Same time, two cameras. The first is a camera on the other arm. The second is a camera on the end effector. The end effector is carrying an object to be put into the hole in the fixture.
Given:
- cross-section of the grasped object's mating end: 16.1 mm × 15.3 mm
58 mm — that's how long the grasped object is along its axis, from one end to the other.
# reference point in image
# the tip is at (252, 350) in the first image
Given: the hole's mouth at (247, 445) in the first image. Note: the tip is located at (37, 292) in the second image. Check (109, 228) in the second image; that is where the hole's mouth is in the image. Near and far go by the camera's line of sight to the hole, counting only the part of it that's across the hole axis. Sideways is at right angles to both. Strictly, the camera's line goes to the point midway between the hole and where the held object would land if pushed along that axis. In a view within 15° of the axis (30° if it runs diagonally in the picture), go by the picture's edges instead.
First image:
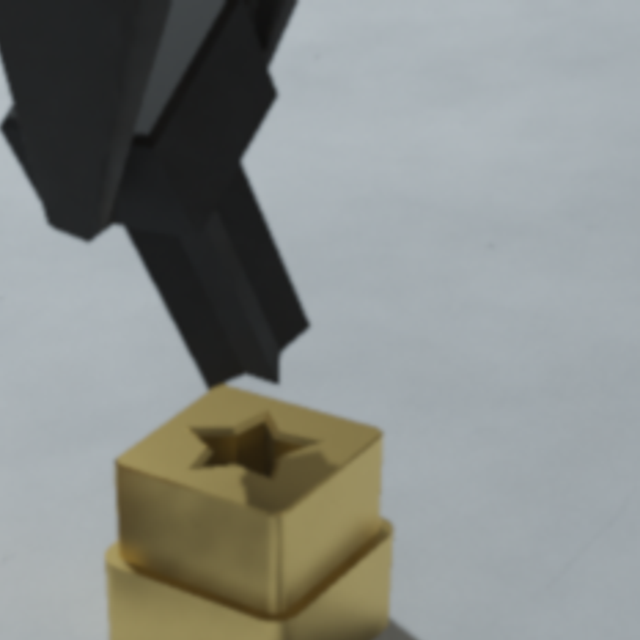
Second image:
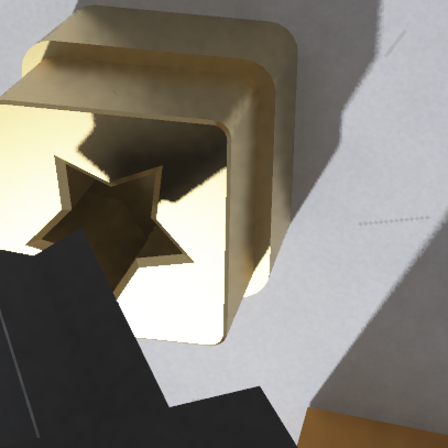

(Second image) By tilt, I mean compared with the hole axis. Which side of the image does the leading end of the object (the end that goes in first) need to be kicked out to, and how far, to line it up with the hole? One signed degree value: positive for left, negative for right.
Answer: -24°
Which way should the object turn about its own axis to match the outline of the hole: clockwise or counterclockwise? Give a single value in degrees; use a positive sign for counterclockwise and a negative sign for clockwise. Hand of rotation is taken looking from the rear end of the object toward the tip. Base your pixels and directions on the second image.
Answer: -4
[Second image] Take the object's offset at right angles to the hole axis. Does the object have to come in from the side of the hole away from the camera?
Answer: Yes
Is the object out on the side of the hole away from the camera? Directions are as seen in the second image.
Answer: Yes
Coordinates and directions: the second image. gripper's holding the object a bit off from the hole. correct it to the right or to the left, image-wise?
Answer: to the right
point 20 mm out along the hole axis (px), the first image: (247, 316)
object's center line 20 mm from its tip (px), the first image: (210, 261)
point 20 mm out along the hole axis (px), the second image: (47, 315)
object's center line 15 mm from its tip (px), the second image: (64, 365)
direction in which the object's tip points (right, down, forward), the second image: [-0.42, -0.36, 0.83]
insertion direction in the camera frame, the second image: [0.08, -0.37, 0.93]
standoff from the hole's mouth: 1.29 cm
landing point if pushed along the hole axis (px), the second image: (77, 238)
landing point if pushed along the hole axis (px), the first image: (252, 430)
